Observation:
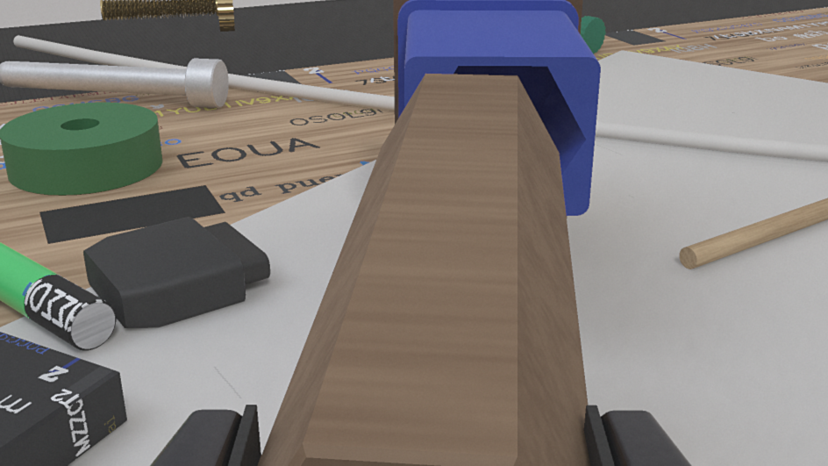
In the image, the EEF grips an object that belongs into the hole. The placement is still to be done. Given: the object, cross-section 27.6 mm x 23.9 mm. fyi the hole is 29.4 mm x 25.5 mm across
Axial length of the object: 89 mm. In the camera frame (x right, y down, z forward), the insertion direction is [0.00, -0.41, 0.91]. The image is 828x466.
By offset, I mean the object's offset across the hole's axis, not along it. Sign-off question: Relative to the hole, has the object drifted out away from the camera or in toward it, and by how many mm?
In toward the camera, 4 mm
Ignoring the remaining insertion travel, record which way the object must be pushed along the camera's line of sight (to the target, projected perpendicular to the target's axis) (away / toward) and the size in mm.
Away, 4 mm
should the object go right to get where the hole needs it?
yes
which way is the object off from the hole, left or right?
left
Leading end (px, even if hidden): [469, 148]
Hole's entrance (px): [499, 139]
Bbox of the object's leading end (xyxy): [391, 76, 549, 216]
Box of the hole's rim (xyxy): [419, 65, 581, 207]
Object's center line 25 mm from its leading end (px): [460, 213]
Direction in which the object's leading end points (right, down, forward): [0.09, -0.42, 0.90]
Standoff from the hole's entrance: 14 mm
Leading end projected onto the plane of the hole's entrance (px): [466, 121]
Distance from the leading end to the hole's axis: 7 mm
